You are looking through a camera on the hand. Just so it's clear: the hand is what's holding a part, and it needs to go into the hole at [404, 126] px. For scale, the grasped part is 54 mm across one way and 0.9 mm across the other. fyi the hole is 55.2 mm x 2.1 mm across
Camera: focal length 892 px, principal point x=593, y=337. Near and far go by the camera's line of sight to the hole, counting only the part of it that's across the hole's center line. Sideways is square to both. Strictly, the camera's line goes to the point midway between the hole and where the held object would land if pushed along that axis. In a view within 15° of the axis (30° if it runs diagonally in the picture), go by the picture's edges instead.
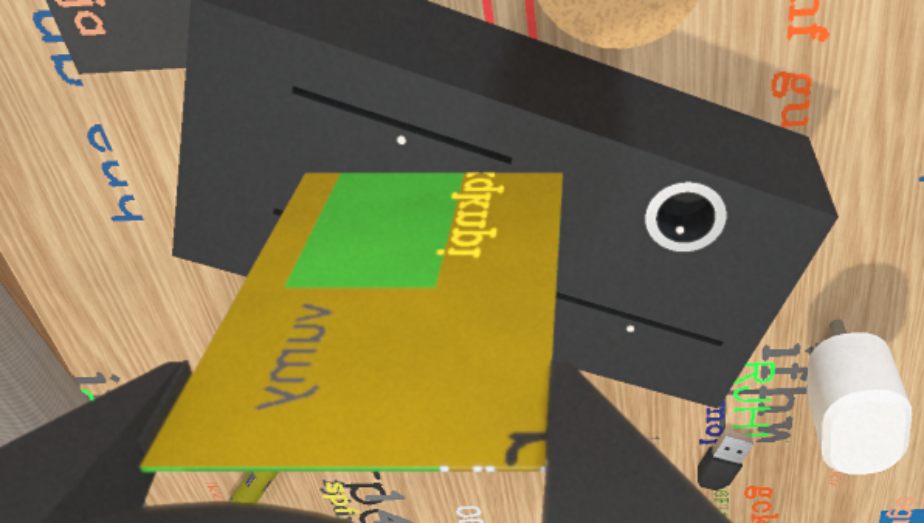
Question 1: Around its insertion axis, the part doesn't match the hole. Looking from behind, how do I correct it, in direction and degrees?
Clockwise by 20°
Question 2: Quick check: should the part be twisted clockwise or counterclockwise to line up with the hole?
clockwise
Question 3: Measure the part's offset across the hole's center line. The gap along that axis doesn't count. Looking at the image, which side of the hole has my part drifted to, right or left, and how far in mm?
Right, 9.6 mm
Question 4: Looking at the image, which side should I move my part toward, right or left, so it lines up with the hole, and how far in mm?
Left, 9.6 mm
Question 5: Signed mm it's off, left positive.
-9.6 mm
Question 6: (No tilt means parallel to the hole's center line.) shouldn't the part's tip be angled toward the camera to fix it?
yes
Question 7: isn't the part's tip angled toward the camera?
no
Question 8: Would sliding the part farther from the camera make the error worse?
No
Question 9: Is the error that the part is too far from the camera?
No
